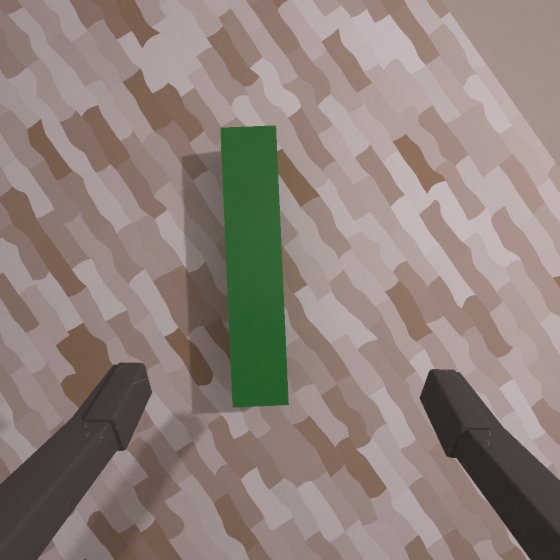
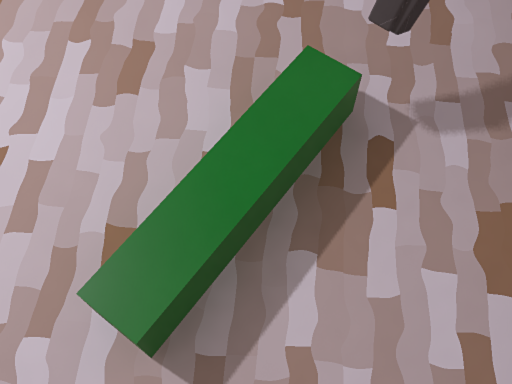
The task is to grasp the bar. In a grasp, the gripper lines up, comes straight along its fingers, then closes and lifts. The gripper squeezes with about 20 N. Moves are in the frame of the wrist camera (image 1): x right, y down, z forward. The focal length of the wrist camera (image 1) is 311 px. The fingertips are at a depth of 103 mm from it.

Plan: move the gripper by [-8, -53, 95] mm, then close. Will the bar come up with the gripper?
Yes.
